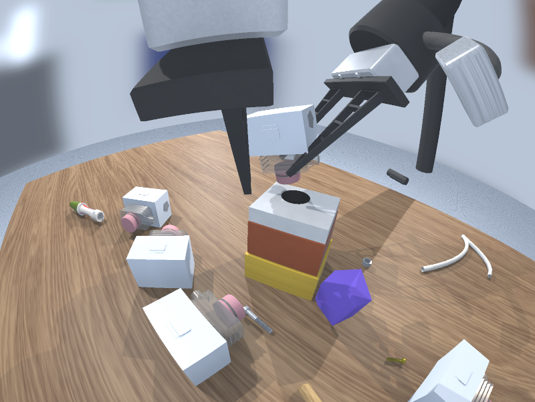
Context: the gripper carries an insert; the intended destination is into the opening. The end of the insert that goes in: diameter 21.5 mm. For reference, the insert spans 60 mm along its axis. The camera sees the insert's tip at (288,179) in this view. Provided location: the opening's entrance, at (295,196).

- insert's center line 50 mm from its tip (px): (278,123)
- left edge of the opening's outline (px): (281,194)
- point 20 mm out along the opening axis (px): (298,174)
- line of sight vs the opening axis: 62°
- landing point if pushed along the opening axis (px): (287,187)
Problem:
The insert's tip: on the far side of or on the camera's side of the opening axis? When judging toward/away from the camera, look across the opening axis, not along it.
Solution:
far side
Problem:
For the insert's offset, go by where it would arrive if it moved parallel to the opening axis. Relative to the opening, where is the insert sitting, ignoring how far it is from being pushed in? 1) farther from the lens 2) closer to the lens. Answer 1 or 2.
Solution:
1
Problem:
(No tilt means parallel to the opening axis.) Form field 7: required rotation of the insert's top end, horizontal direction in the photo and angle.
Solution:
Right, 14°
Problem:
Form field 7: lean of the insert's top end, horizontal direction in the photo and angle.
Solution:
Left, 14°
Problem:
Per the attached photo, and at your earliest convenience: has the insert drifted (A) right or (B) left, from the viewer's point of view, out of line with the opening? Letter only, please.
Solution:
B
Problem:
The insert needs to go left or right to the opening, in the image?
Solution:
Right
